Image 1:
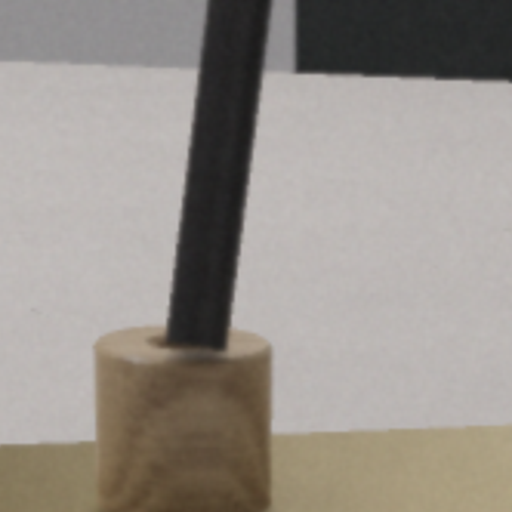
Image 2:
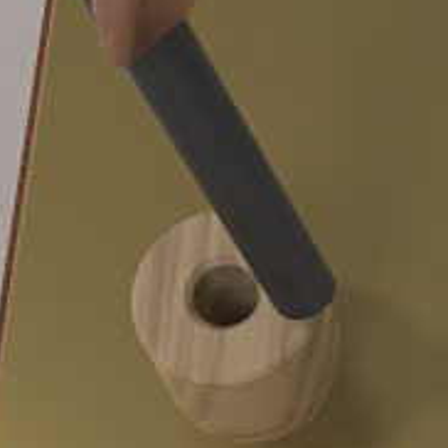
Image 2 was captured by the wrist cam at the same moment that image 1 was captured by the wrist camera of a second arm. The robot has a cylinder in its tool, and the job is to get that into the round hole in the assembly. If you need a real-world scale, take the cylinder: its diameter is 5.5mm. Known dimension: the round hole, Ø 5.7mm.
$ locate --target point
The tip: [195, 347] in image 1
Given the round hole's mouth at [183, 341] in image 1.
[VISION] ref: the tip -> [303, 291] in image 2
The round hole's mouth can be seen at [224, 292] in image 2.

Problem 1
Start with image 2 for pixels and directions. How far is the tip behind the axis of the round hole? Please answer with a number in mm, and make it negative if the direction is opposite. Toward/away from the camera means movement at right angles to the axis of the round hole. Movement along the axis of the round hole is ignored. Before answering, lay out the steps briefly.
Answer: Image 2: tip at [303, 291], round hole at [224, 292]
Image 1: tip at [195, 347], round hole at [183, 341]
Let g be the gap along the axis, d the offset away from image 2's camera, and s the offset to the right in image 2
s ≈ 6.1 mm
In image 2 it looks -2.5 mm out along the axis: 0.44 g + 0.9 d - 0.04 s = -2.5
In image 1 it looks -0.4 mm out along the axis: 0.98 g + 0.12 d - 0.16 s = -0.4
Solving: g = 1.0 mm, d = -3.0 mm
So: -3.0
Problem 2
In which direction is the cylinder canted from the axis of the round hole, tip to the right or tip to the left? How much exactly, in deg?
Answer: Right, 7 degrees
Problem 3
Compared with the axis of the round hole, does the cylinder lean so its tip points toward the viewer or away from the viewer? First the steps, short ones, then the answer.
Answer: If it were straight, the cylinder would be seen about 25° from end-on
It's seen about 40° from end-on
Its tail end leans 40 - 25 = 15° away from the viewer, so its tip points toward the viewer
So: Toward
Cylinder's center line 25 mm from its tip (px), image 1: [234, 46]
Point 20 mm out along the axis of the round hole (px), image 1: [181, 105]
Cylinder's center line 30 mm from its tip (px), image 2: [163, 55]
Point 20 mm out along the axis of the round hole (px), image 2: [177, 183]
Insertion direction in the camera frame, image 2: [0.23, 0.45, 0.86]
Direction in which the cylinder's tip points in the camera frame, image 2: [0.41, 0.59, 0.69]
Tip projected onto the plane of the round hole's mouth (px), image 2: [305, 296]
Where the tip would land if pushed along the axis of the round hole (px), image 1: [195, 357]
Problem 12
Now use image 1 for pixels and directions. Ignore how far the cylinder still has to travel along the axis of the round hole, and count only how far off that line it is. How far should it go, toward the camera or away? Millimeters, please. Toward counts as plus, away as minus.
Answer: -6.7 mm
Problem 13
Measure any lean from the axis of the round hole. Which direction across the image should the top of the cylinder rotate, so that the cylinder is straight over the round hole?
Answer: Left
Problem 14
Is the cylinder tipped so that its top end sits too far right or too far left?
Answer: right
